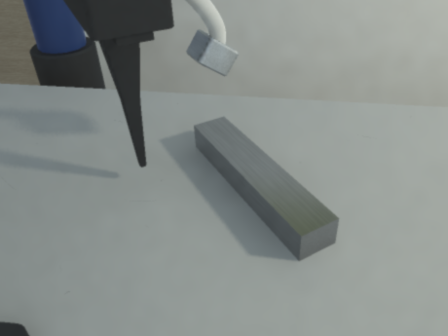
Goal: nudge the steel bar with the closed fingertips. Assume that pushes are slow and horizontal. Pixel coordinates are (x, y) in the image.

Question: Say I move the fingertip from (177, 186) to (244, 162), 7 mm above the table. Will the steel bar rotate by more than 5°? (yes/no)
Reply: yes
